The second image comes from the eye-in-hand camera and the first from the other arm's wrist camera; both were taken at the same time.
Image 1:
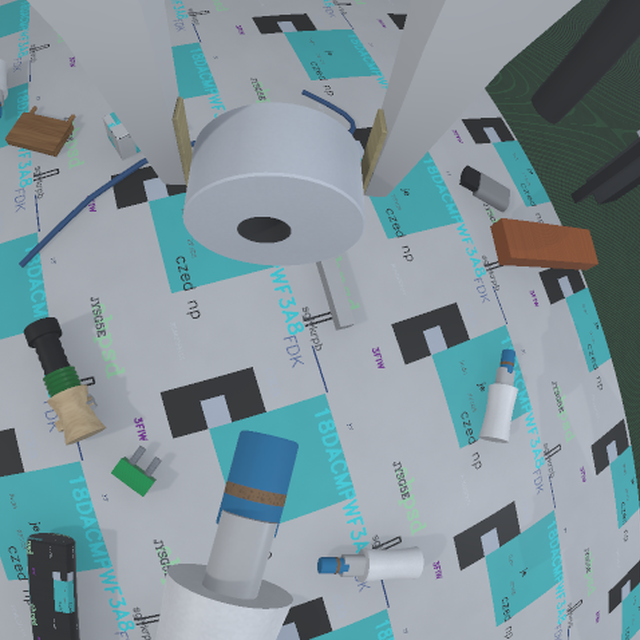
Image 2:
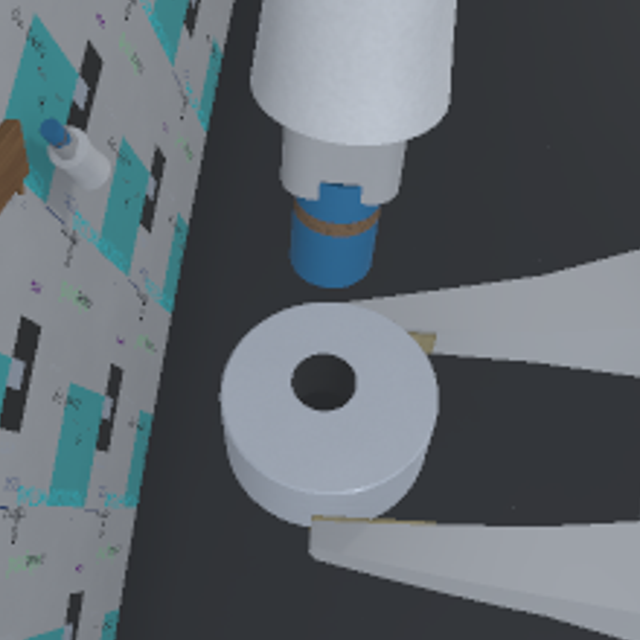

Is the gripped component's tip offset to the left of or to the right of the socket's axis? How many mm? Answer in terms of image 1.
3.5 mm right
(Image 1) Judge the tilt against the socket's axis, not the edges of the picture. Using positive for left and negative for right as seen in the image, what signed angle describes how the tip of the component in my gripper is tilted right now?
-10°
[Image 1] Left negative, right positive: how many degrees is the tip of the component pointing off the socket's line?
10°
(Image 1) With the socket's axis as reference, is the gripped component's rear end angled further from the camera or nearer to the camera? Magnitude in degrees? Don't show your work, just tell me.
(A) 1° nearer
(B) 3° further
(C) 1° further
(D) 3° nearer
D
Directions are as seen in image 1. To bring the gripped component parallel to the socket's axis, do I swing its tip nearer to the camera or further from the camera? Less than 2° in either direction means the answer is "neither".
Nearer
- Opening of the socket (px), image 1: [264, 230]
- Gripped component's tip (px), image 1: [269, 437]
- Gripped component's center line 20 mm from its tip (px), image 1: [243, 538]
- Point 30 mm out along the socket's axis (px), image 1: [255, 367]
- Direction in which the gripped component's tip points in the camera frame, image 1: [0.25, -0.90, 0.35]
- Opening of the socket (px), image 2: [324, 381]
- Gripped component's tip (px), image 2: [330, 259]
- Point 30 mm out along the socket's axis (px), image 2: [329, 290]
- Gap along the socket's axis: 43.2 mm
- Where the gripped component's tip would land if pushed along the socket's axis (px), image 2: [322, 399]
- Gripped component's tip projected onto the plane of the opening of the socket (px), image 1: [280, 231]
